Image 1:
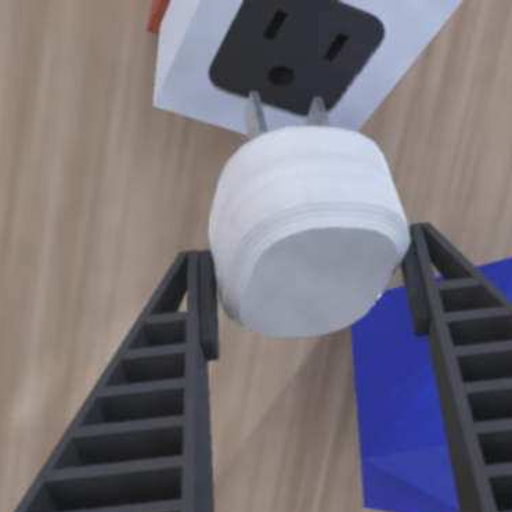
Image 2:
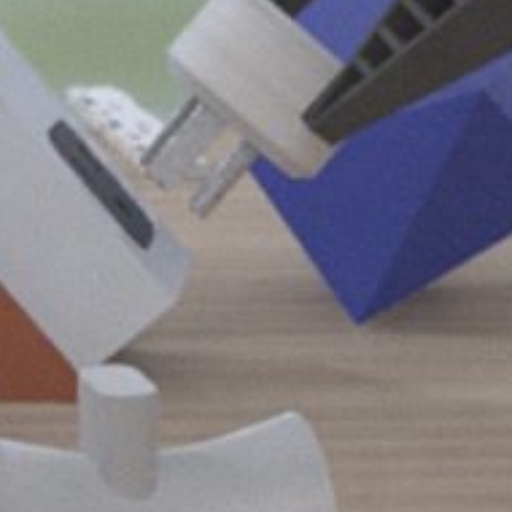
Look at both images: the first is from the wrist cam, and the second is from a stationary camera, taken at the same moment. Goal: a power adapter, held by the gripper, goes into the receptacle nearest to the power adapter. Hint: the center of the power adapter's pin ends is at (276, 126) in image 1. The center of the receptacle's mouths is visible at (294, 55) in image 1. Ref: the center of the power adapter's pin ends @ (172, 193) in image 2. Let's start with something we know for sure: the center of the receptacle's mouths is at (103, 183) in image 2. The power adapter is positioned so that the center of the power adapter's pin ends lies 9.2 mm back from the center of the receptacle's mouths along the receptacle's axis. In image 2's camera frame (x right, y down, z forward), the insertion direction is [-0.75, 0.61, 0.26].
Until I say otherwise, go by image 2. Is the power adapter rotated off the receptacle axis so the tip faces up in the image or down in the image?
Down
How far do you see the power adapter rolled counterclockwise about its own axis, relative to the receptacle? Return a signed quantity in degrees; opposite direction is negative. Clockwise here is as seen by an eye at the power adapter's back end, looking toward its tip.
10
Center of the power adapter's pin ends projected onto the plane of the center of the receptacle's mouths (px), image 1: (276, 91)
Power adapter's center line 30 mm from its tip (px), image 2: (273, 74)
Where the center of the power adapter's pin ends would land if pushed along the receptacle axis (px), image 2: (137, 222)
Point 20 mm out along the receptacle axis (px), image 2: (180, 118)
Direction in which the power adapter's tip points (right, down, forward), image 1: [-0.19, -0.83, 0.53]
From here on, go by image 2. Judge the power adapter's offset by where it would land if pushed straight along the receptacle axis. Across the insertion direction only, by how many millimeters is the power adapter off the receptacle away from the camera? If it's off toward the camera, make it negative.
+1.4 mm
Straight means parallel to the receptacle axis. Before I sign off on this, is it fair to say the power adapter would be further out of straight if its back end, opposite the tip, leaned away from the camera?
Yes
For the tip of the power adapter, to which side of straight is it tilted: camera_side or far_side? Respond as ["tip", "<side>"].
["tip", "camera_side"]
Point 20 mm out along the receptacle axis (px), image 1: (295, 136)
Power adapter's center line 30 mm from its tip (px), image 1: (305, 242)
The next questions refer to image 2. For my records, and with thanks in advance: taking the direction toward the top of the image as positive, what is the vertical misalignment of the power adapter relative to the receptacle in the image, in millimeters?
-10.1 mm
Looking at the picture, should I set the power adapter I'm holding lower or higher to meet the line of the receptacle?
higher
